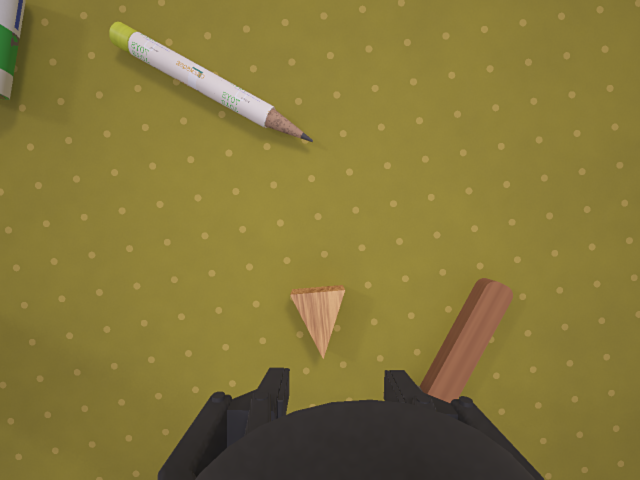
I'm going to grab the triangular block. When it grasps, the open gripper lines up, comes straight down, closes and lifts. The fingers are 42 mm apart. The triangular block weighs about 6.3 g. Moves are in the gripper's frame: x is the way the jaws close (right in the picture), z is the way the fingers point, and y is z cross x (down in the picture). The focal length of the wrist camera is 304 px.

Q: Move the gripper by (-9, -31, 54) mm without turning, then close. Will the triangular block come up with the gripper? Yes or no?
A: Yes
